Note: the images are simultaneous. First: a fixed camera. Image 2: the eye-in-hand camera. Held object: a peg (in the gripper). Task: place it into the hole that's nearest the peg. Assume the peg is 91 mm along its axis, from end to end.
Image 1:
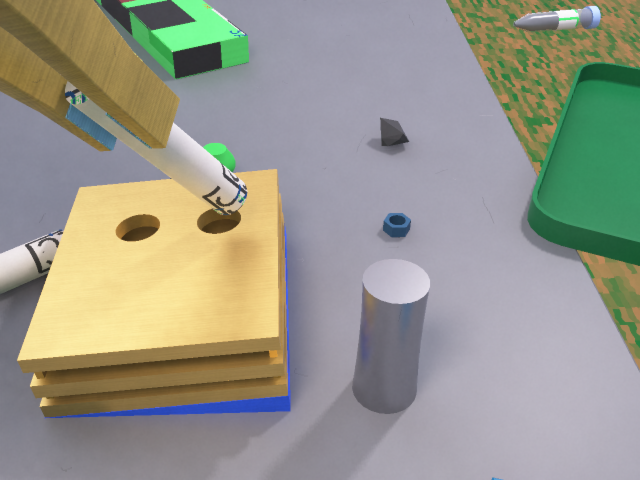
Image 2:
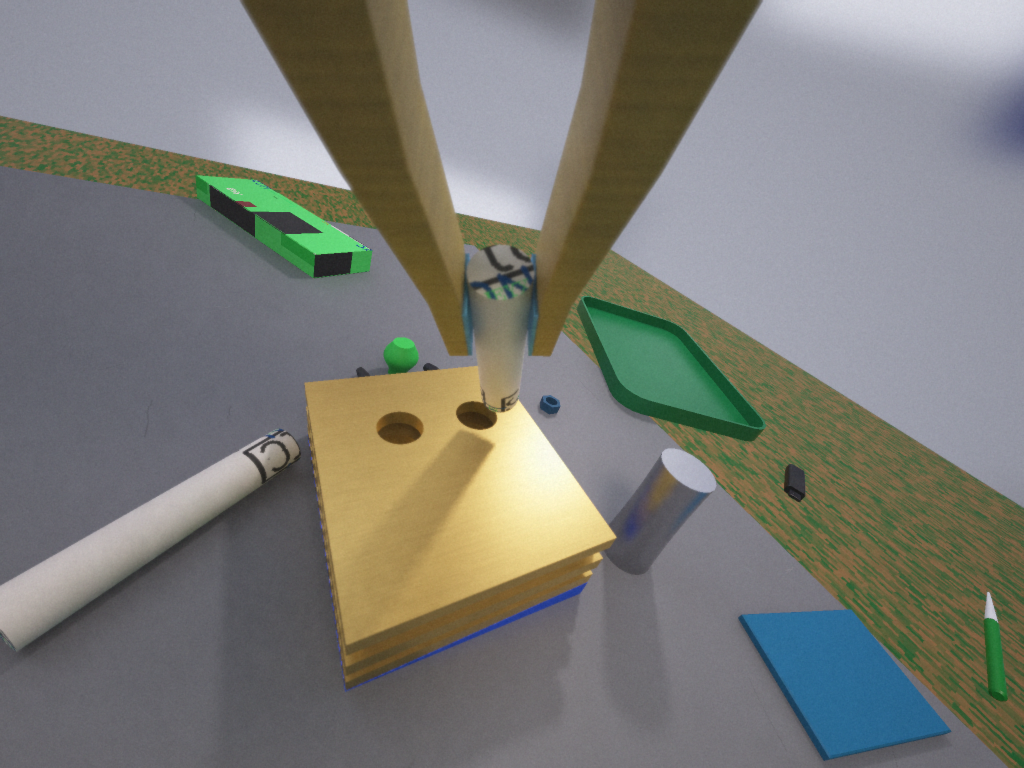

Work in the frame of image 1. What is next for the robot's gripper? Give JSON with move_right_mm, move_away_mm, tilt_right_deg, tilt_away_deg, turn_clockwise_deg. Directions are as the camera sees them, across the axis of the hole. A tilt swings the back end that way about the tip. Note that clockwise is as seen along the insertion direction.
{"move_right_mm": -6.7, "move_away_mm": 4.7, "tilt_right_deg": 27, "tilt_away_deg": 21, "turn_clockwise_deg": 0}
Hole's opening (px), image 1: (219, 220)
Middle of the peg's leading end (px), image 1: (230, 196)
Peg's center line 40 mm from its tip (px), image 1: (175, 153)
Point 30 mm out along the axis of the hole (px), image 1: (207, 163)
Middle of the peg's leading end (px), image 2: (500, 394)
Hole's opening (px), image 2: (476, 414)
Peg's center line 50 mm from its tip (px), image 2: (500, 344)
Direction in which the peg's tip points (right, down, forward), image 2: [-0.01, 0.41, 0.91]
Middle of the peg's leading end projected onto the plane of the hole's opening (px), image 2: (493, 417)
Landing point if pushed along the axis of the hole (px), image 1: (235, 223)
